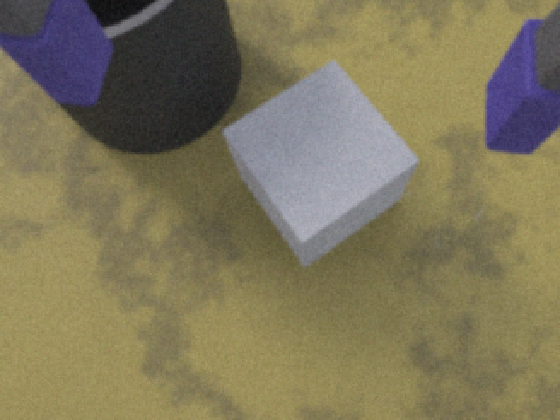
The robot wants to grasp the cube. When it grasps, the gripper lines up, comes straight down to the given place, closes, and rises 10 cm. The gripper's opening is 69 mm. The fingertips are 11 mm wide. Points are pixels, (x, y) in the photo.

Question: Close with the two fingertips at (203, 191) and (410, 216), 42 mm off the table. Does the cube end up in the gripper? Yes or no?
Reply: No
